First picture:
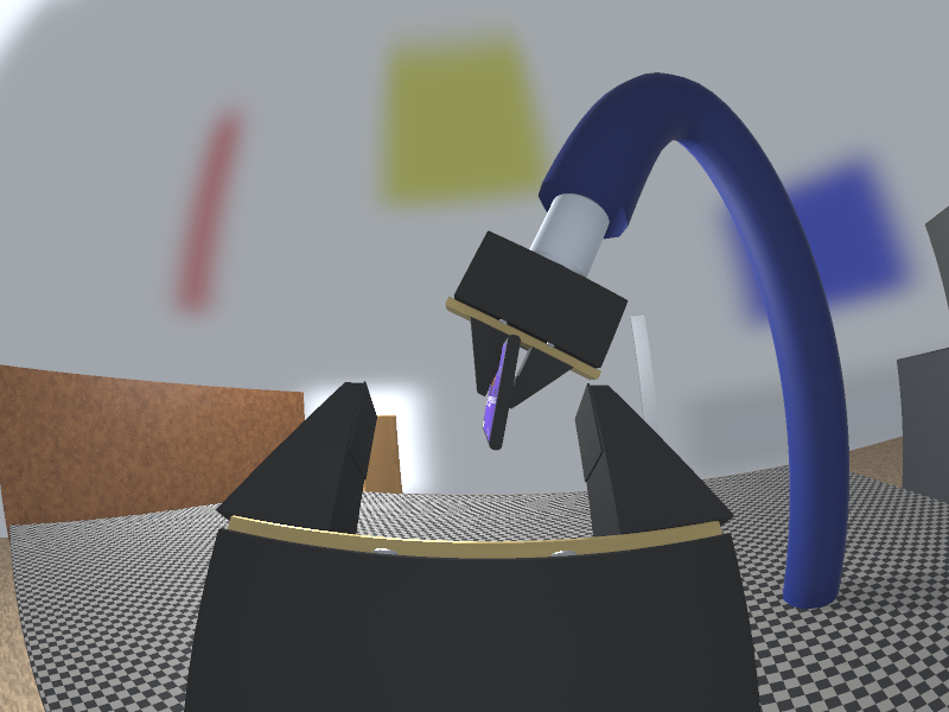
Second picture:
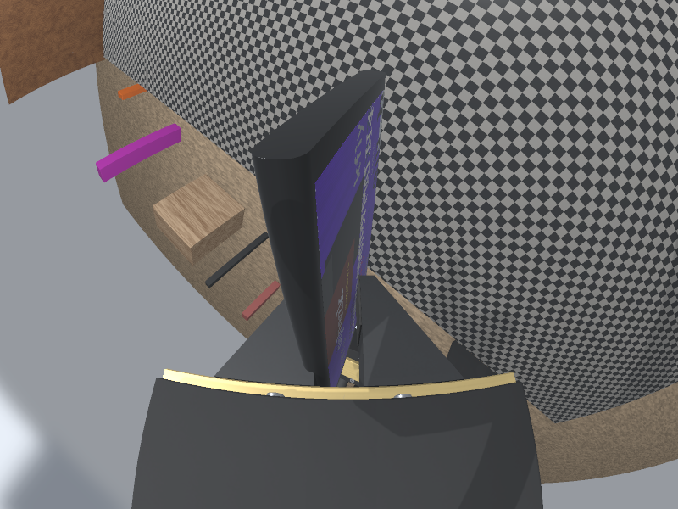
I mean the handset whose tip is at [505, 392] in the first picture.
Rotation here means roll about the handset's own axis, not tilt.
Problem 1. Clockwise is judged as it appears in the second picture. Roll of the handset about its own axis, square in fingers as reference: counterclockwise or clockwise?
clockwise
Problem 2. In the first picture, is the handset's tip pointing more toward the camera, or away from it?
toward
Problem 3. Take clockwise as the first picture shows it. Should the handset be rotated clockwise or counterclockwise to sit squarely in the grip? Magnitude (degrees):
clockwise, 15.8°
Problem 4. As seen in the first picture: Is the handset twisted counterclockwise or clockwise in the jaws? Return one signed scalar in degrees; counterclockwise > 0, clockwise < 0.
15.8
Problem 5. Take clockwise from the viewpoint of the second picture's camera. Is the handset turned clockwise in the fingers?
yes
